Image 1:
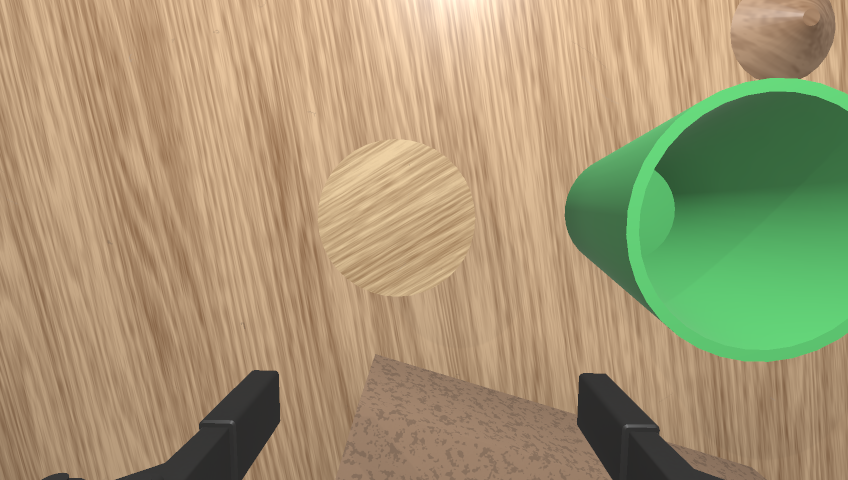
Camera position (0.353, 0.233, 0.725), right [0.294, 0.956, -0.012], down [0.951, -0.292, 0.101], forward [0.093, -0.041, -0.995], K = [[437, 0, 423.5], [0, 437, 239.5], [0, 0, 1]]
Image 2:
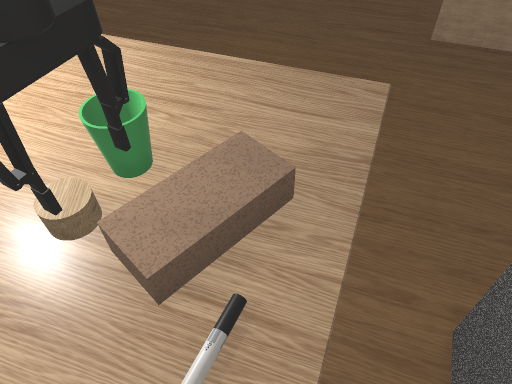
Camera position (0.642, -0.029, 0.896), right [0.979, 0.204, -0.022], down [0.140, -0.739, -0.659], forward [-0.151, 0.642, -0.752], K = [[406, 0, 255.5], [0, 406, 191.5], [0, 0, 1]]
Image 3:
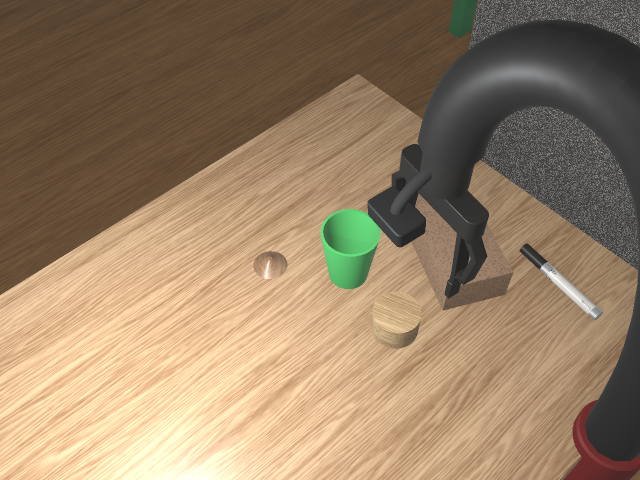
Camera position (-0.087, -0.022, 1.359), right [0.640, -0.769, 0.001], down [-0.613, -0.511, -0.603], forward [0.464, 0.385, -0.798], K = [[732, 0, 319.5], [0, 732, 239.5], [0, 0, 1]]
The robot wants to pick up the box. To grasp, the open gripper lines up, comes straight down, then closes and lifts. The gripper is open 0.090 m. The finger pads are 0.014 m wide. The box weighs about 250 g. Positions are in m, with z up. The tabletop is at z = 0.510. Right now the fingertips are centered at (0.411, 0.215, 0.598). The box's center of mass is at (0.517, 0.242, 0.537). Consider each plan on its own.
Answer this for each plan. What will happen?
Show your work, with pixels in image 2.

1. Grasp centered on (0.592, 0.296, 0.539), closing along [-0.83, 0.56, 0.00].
Open fingertips: (251, 163) and (306, 202)
Their height above the table: 0.029 m
Way in: a finger hits the box at (254, 145).
Answer: A finger hits the box on the way in.

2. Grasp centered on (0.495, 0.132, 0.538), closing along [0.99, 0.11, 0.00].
Open fingertips: (105, 288) and (195, 295)
Their height above the table: 0.028 m
Way in: clear.
The fingers overlap it by 0.026 m from their tips.
They meet a corner or a slope.
That's too steep for friction to hold.
Answer: It slips out as the fingers close.
